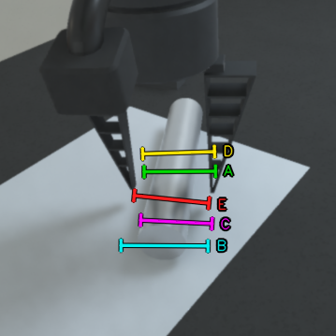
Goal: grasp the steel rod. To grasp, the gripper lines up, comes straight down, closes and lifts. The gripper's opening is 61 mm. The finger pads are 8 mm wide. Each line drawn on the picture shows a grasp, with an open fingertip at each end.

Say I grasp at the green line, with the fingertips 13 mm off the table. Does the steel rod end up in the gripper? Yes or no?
Yes
